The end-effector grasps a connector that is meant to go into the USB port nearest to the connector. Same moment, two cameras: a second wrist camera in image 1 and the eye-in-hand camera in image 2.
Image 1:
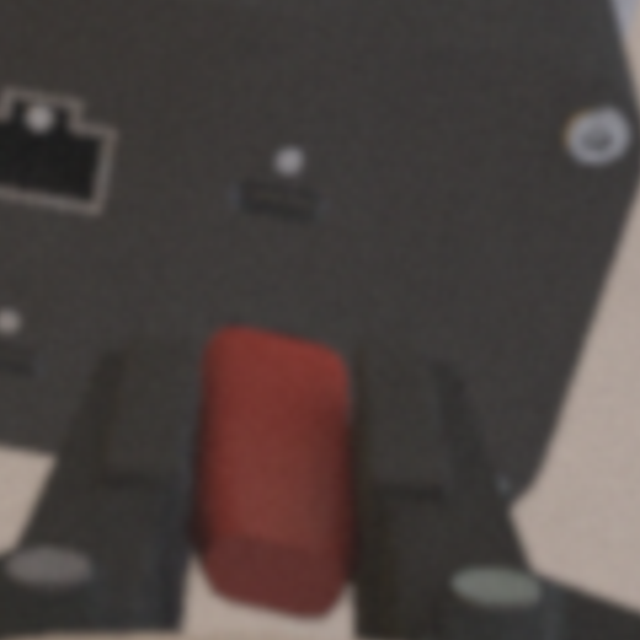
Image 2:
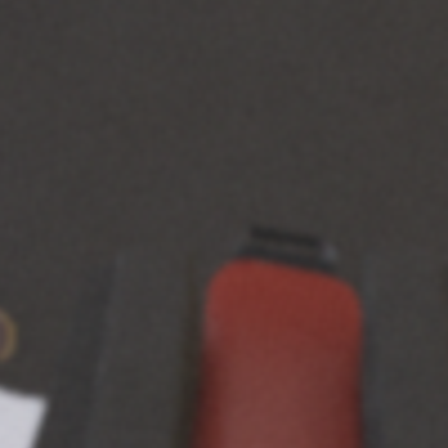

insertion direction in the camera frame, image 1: [0.11, -0.58, 0.81]

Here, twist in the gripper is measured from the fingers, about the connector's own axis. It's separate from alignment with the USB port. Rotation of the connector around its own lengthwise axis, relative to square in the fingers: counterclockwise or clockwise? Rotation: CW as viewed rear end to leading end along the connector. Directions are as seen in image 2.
clockwise
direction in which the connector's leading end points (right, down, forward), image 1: [0.10, -0.35, 0.93]
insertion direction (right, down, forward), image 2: [-0.03, -0.23, 0.97]

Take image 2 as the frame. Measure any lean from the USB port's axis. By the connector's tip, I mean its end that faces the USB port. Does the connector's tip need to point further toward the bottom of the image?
Yes

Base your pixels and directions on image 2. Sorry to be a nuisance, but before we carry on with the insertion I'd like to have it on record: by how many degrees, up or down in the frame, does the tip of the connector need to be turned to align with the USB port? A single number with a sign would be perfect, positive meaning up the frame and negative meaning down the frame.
-14.6°
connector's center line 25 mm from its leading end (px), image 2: x=279, y=419
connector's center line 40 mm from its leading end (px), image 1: x=274, y=536

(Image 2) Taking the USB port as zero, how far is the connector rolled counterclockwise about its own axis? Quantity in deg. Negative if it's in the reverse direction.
-2.9

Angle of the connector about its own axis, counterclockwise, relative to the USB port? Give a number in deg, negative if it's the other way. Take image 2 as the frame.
-2.9
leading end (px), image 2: x=285, y=264
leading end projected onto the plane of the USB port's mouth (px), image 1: x=275, y=223
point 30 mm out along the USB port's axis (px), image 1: x=274, y=392
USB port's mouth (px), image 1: x=278, y=202
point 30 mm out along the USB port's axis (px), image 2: x=281, y=317
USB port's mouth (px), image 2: x=283, y=249
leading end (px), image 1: x=272, y=342

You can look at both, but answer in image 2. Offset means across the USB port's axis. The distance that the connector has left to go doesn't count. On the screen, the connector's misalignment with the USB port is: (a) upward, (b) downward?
(a) upward

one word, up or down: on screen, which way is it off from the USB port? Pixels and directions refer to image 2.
up
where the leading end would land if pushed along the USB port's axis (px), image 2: x=286, y=225

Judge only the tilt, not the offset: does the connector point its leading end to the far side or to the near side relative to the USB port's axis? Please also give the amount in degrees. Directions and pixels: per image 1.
far side, 14.6 deg

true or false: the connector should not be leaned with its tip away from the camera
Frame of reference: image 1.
true

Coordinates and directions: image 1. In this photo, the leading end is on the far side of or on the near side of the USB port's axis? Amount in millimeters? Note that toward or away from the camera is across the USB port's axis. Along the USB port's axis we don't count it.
far side, 2.2 mm
